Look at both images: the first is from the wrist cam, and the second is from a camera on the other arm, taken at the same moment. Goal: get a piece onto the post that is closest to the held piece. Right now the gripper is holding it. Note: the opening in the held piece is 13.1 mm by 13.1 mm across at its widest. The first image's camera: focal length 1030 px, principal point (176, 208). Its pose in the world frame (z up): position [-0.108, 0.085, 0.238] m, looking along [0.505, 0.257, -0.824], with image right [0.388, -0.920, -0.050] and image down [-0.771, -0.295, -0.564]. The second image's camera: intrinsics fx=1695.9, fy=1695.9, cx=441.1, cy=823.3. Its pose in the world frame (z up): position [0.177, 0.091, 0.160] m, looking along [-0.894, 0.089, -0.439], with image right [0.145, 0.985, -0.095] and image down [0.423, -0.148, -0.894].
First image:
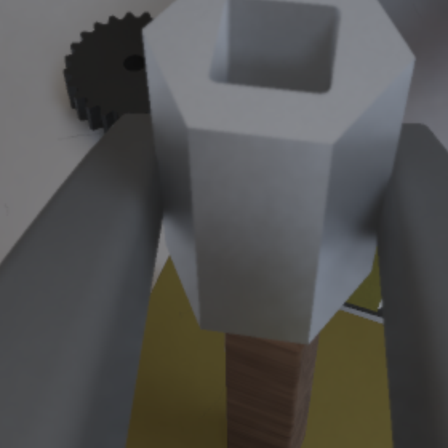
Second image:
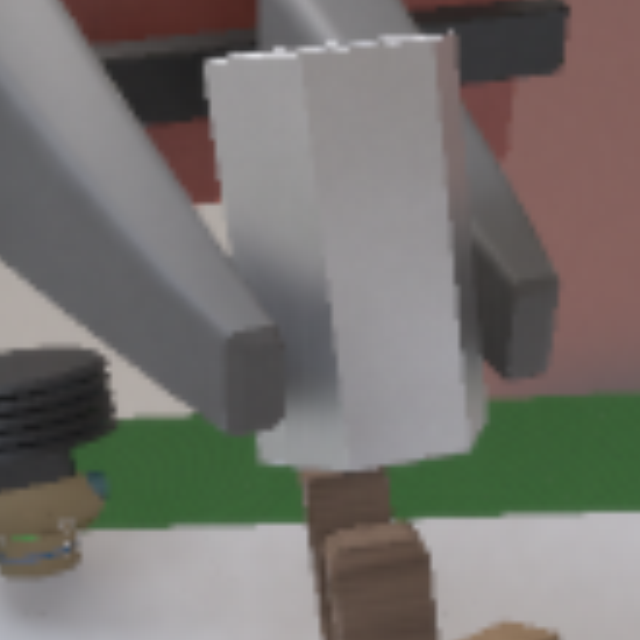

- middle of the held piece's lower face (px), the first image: (266, 258)
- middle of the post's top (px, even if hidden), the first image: (275, 299)
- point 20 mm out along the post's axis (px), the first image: (280, 228)
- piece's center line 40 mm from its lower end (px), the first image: (274, 73)
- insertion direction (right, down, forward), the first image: [0.05, 0.56, 0.82]
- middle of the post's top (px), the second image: (373, 534)
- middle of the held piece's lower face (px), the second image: (376, 442)
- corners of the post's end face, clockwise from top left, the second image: (329, 529), (409, 518), (420, 540), (336, 551)
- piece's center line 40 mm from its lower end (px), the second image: (336, 94)
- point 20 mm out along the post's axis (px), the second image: (355, 376)
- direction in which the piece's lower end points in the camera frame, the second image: [0.09, 0.89, 0.44]
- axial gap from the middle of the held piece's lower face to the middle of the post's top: 12 mm
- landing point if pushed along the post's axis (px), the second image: (386, 532)
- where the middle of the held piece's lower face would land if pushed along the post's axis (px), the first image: (265, 297)
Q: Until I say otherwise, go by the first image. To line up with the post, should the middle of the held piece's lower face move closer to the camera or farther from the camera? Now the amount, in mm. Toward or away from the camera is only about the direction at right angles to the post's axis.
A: 0 mm
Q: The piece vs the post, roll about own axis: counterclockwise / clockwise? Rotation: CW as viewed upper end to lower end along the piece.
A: counterclockwise
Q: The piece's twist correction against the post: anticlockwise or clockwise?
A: The twist correction is clockwise.
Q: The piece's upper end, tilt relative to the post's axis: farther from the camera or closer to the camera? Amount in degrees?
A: 0.0 degrees
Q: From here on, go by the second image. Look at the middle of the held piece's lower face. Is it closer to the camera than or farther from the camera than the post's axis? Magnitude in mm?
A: 0 mm
